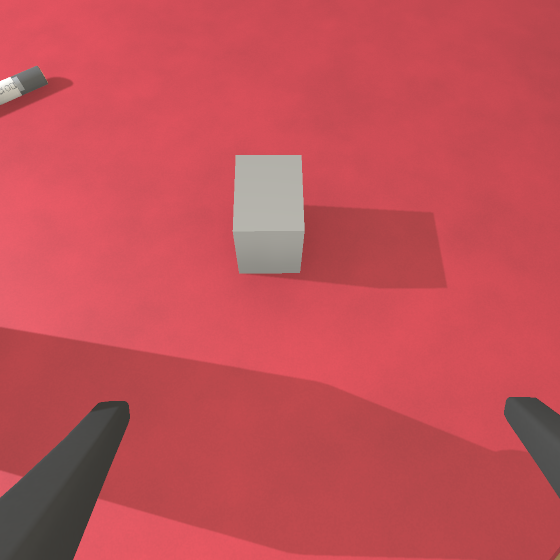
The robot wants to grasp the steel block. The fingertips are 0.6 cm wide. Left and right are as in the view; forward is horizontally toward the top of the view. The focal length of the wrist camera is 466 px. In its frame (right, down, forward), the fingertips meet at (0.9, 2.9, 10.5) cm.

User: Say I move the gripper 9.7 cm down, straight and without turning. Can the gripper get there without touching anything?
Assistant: No

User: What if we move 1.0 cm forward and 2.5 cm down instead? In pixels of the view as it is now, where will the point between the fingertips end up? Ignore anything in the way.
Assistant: (309, 390)

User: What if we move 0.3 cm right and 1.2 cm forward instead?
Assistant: (330, 358)
